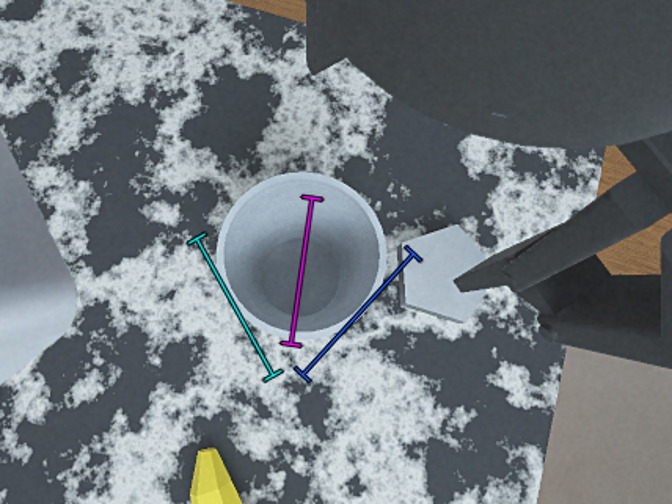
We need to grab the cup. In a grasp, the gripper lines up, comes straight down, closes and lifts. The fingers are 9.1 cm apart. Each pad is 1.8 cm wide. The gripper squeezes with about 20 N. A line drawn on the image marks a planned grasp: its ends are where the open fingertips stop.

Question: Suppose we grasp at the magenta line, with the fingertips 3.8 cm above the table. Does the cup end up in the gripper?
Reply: Yes
